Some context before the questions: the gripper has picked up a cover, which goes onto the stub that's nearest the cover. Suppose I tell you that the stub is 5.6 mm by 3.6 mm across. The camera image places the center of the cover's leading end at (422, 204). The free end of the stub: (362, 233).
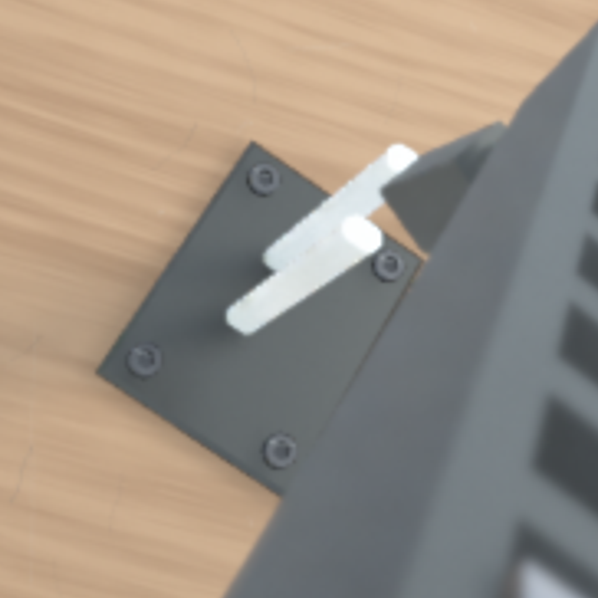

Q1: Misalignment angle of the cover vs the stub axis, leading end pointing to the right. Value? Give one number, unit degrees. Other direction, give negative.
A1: -4.9

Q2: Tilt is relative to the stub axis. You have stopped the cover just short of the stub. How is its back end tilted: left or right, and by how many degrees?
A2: Right, 4.9°

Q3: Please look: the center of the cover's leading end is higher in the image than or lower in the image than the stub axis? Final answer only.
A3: Lower

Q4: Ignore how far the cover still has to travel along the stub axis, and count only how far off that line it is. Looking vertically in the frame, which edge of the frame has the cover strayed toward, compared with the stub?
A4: The bottom edge

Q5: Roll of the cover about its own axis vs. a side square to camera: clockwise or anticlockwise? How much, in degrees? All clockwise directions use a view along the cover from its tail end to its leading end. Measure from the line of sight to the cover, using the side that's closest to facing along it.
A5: Anticlockwise, 18.0°

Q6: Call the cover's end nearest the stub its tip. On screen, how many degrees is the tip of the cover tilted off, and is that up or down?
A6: 4.4°, up

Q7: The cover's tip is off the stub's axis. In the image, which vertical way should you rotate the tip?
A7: Down

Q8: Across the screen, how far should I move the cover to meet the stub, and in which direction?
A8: 0.7 mm to the left

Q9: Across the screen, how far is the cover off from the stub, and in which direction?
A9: 0.7 mm to the right

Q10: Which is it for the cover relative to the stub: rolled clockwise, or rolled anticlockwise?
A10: Clockwise
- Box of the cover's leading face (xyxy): [375, 153, 468, 257]
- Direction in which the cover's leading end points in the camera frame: [-0.44, 0.28, 0.85]
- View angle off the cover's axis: 27.2°
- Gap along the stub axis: 20.7 mm
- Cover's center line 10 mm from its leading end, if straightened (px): (453, 183)
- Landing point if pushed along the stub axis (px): (367, 242)
